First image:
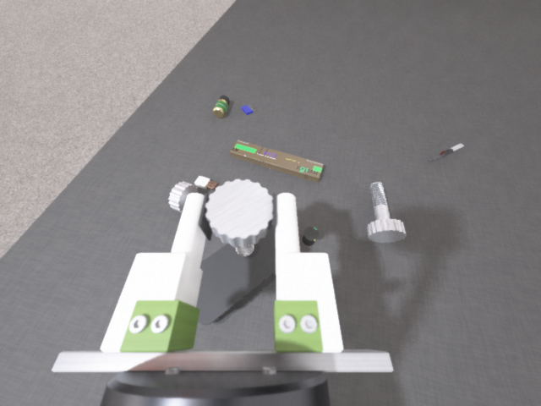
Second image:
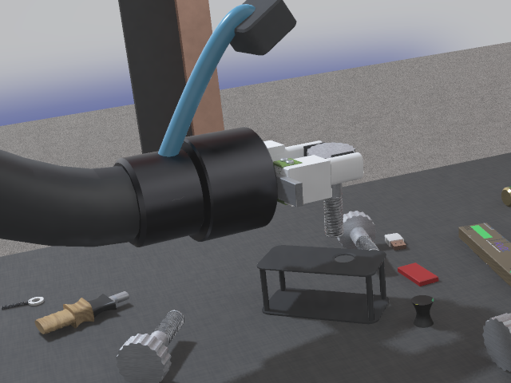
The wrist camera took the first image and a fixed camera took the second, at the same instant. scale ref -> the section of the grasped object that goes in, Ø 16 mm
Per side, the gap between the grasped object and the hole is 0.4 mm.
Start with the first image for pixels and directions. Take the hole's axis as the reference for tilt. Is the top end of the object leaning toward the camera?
Yes
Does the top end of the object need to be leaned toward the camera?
No
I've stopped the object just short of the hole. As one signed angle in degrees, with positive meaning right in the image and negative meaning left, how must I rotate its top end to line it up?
-4°
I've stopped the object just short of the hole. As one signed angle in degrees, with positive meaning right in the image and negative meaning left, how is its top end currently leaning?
4°
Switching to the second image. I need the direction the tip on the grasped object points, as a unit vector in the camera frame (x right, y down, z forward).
[0.07, 0.92, 0.38]
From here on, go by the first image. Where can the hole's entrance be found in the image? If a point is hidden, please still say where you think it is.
[250, 248]
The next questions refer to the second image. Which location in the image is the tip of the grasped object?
[334, 234]
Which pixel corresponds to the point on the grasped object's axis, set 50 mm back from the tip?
[332, 178]
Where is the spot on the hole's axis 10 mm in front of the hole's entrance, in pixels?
[343, 246]
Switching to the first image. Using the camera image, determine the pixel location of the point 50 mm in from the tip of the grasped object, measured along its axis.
[242, 223]
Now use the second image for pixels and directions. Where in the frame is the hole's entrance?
[344, 257]
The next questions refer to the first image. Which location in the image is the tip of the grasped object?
[244, 247]
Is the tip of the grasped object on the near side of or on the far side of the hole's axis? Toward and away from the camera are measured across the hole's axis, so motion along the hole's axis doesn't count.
near side
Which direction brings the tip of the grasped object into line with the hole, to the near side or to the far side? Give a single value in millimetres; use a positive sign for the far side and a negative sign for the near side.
4.9
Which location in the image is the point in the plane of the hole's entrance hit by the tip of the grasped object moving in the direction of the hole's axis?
[247, 255]
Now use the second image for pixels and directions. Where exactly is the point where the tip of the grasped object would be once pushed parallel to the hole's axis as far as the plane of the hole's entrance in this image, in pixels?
[336, 258]
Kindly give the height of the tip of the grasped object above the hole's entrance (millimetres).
22.0 mm
